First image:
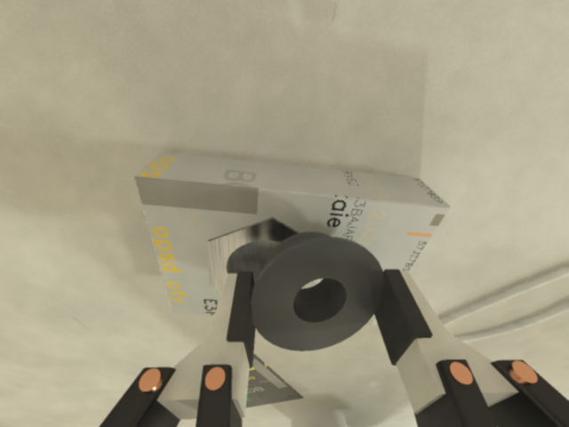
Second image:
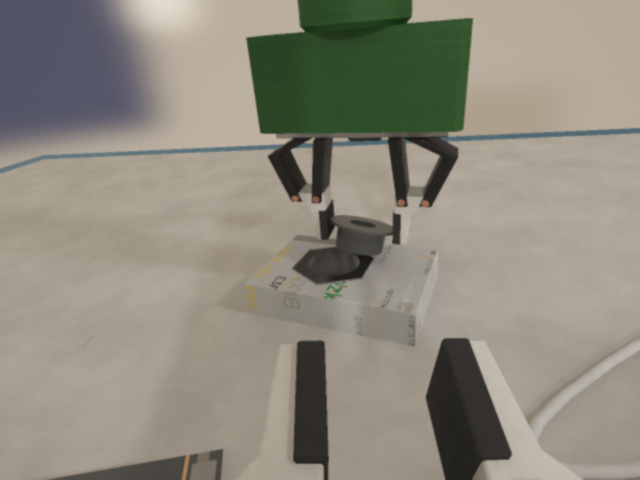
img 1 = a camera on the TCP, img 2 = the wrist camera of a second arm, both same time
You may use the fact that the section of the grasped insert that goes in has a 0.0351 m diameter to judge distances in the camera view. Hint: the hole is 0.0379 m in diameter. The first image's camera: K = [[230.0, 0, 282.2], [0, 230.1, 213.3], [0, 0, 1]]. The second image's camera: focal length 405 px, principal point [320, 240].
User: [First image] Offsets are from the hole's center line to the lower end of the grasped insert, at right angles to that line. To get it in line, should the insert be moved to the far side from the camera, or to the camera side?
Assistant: To the far side from the camera, 10.1 mm.
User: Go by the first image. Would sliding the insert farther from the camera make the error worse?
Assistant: No
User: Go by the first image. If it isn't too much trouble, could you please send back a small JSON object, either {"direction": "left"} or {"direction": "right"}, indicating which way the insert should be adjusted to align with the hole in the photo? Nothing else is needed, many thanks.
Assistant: {"direction": "left"}
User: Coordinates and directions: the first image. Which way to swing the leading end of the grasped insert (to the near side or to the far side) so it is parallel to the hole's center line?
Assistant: near side
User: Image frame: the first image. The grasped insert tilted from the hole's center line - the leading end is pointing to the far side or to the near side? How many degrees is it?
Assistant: far side, 12 degrees
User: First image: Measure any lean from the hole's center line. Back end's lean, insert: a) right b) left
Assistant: a
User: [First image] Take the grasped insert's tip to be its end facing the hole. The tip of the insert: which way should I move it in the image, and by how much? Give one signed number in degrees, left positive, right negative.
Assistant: -10°
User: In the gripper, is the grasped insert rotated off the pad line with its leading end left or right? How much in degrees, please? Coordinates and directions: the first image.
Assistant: left, 9 degrees
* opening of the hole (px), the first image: [267, 270]
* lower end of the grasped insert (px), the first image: [306, 269]
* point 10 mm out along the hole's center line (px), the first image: [265, 288]
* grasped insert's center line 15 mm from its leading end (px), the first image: [317, 295]
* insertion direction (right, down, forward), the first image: [0.00, -0.57, 0.82]
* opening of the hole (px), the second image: [333, 262]
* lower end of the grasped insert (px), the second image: [358, 247]
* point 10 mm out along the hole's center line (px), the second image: [332, 250]
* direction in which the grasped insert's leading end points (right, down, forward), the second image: [-0.16, 0.95, 0.27]
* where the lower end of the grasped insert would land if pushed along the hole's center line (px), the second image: [359, 257]
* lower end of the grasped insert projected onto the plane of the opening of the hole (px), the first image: [304, 254]
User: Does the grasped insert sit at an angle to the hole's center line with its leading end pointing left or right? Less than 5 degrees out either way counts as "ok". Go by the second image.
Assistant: left
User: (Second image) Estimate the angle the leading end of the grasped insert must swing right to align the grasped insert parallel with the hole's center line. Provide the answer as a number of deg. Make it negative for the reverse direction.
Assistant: 13
